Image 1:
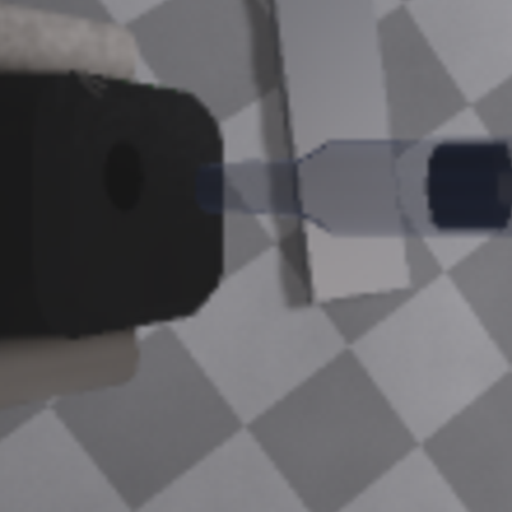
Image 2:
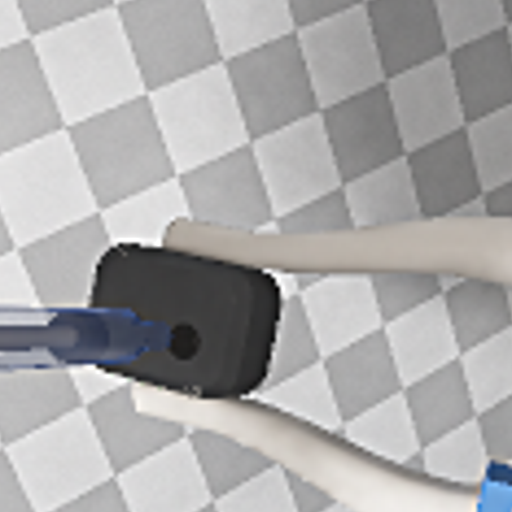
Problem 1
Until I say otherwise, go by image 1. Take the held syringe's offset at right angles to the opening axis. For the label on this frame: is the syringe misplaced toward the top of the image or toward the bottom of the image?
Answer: Bottom
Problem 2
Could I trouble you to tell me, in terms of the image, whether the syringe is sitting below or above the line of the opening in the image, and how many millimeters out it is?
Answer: Below, 1.2 mm
